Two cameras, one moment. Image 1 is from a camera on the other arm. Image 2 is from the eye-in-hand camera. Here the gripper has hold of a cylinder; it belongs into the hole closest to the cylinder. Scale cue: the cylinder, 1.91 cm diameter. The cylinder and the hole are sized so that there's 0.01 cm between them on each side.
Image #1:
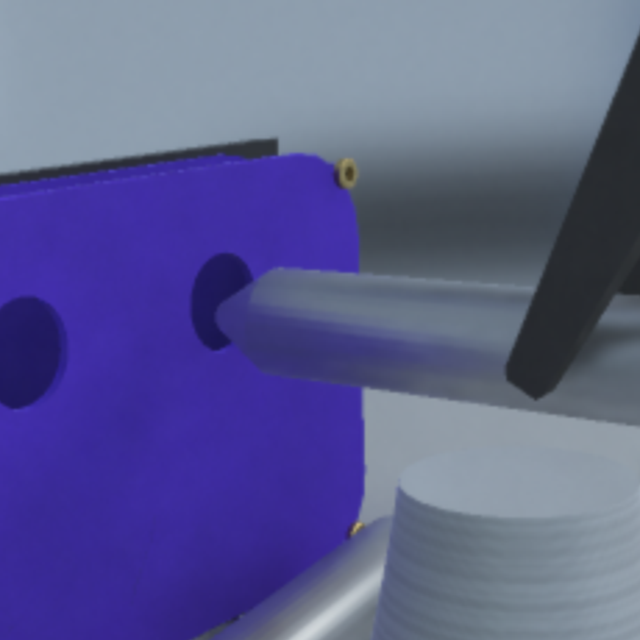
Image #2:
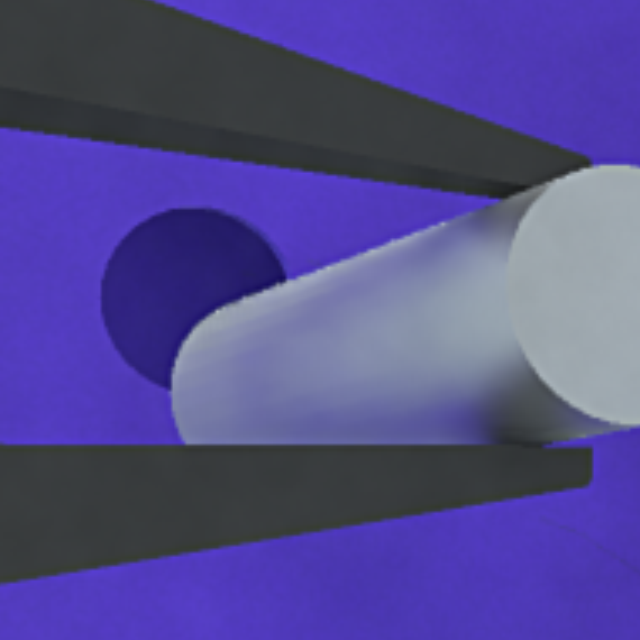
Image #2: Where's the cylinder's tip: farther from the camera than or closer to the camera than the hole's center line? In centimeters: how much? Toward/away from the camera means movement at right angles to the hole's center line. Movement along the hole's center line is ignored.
Closer, 0.15 cm
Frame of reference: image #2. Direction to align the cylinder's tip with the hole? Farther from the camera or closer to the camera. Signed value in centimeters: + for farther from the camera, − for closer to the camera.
0.15
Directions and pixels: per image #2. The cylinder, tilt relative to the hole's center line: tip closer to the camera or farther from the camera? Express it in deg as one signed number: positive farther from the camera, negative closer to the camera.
-3
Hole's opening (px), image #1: (223, 302)
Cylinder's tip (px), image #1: (224, 315)
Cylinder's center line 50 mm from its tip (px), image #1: (477, 343)
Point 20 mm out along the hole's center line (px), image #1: (305, 309)
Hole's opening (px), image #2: (201, 301)
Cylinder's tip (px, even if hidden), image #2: (231, 408)
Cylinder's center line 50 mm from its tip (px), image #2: (450, 345)
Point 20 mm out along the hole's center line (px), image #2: (267, 290)
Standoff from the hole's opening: 0.98 cm
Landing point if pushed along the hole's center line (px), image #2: (200, 409)
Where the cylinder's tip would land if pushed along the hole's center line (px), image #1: (185, 312)
